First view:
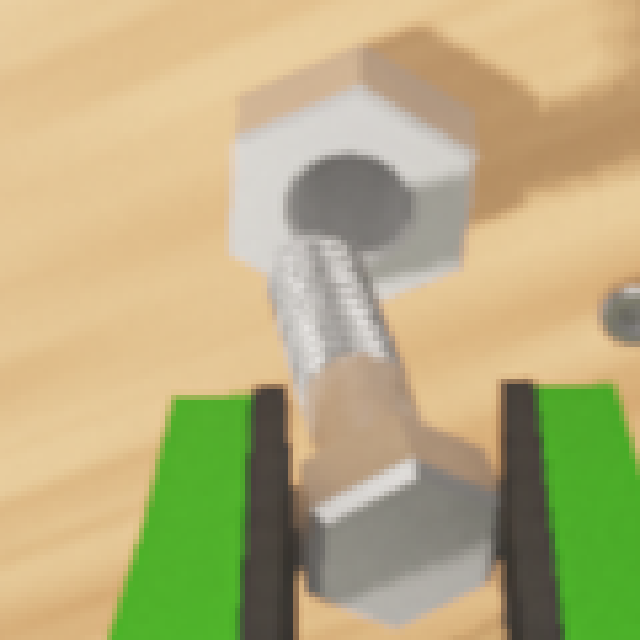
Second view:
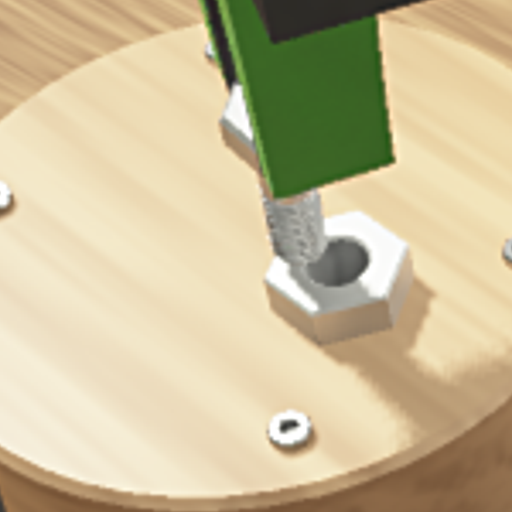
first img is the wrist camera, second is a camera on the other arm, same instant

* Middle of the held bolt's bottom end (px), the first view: (315,274)
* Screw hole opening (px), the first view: (350,208)
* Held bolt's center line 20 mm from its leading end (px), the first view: (388,495)
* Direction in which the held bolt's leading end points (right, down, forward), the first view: [-0.18, -0.56, 0.81]
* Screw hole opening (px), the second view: (336,260)
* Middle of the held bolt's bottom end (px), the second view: (299,243)
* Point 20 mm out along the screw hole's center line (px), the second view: (305,120)
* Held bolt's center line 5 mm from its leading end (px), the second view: (294,217)
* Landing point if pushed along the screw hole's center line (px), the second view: (302,256)
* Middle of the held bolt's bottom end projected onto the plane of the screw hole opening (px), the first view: (316,254)

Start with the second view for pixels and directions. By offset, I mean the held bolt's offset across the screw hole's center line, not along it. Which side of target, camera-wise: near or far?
Far.

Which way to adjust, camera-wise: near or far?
Near.

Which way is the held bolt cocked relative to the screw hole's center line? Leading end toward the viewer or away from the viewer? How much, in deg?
Away, 12.6°

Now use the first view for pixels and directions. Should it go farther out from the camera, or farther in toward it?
Farther in toward the camera, 3 mm.

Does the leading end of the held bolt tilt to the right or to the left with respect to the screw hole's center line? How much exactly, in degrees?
Left, 12.6°

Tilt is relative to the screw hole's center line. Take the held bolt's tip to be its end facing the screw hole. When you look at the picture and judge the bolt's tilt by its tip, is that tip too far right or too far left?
The tip is too far left.
